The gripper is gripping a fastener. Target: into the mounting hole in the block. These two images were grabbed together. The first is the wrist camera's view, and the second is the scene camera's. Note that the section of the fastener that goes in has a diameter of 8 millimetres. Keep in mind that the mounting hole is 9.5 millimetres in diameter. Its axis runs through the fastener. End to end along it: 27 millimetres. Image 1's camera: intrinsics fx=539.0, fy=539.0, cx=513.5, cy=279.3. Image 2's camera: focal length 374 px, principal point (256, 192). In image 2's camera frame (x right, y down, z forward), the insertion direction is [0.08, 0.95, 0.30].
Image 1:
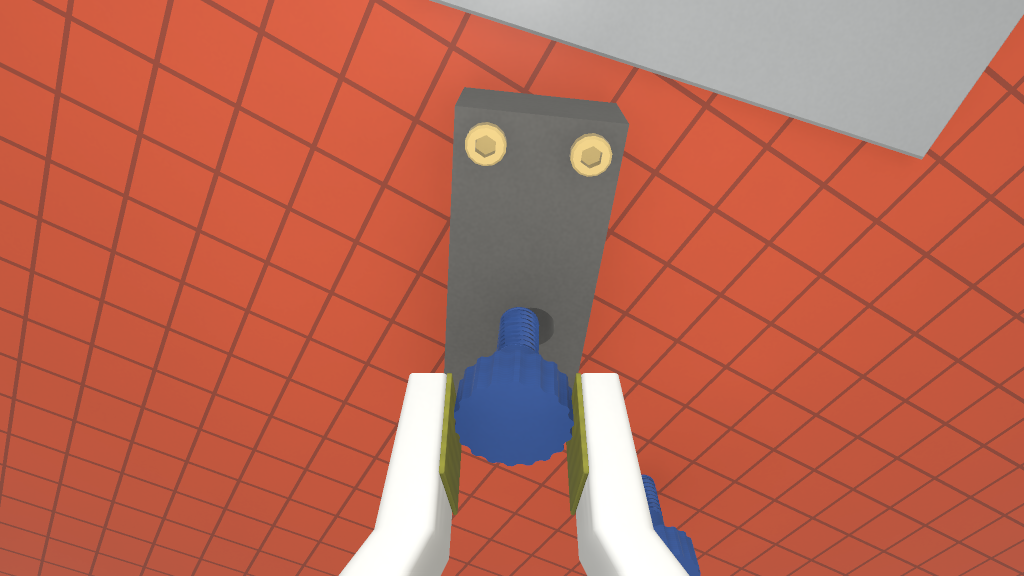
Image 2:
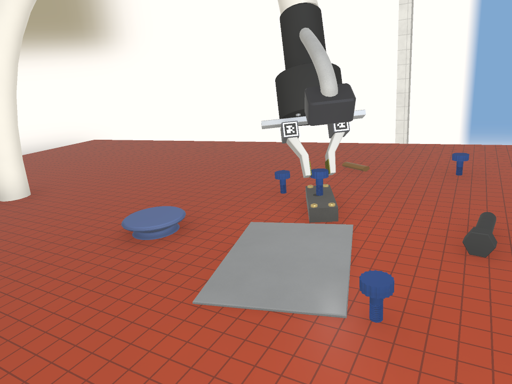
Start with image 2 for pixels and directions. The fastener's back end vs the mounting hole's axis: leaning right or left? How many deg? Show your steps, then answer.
Tip at (319, 194)
20 mm back along its center line: (319, 176)
If it were straight, that would be at (319, 177)
The difference has a component of 0.3 px right
At about 0.94 px/mm, that's 0.3 / 0.94 = 0.3 mm
Its back end leans asin(0.3 / 20) = 1° that way, so its tip points left
Answer: right, 1°

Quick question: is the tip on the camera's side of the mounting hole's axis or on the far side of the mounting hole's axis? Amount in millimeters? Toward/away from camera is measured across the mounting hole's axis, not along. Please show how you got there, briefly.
Image 2: tip at (319, 194), mounting hole at (317, 194)
Image 1: tip at (519, 322), mounting hole at (531, 327)
Let g be the gap along the axis, d the offset away from image 2's camera, and s the offset to the right in image 2
s ≈ 2.6 mm
In image 2 it looks 0.0 mm out along the axis: 0.95 g + 0.31 d = 0.0
In image 1 it looks -1.0 mm out along the axis: 0.58 g + 0.8 d - 0.15 s = -1.0
Solving: g = 0.3 mm, d = -1.0 mm
Answer: camera's side, 1.0 mm

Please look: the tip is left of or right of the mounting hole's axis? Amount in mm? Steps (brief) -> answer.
Tip at (319, 194), mounting hole at (317, 194)
Gap along the axis ≈ 0.3 mm
Pushed straight in, it lands at (319, 195)
Its miss has a component of 2.5 px right
Scale that way ≈ 0.93 px/mm
Offset = 2.5 / 0.93 = 2.7 mm
Answer: right, 2.7 mm

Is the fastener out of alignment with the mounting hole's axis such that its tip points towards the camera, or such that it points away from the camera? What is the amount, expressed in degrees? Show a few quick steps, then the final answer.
If it were straight, the fastener would be seen about 72° from end-on
It's seen about 74° from end-on
Its back end leans 74 - 72 = 2° away from the camera, so its tip points towards the camera
Answer: towards, 2°
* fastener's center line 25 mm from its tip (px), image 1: (513, 415)
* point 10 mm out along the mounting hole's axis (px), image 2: (316, 186)
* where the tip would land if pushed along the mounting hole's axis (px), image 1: (519, 321)

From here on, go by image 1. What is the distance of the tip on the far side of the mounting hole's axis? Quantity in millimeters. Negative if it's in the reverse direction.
-1.5

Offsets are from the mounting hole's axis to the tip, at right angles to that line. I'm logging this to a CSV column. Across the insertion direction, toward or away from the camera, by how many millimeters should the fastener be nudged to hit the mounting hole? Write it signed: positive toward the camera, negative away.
-1.5
